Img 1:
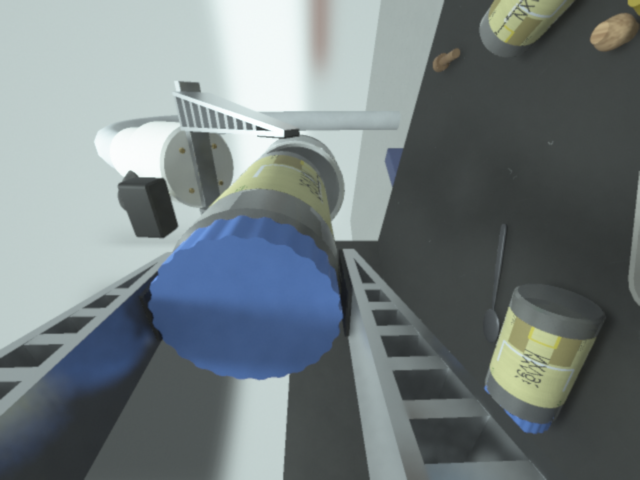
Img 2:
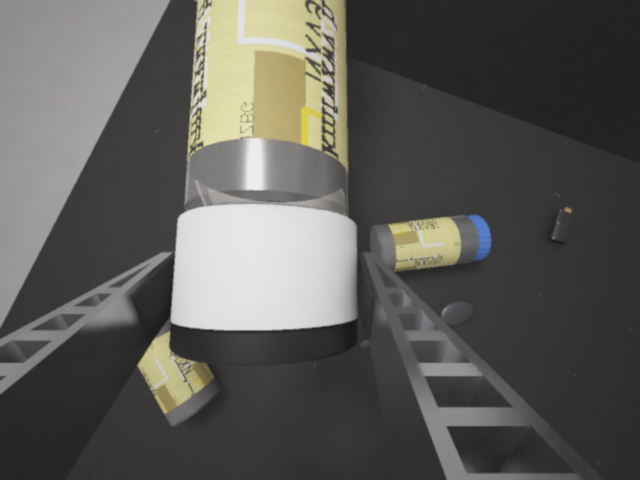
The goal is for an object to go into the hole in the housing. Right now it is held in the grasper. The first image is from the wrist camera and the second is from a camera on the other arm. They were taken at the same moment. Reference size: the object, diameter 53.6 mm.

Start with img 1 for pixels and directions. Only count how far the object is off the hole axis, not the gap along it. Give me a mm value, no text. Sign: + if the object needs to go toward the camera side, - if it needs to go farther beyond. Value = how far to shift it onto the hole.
3
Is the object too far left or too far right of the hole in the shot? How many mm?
Left, 8 mm
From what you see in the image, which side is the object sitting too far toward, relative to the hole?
The left
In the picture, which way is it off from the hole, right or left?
left
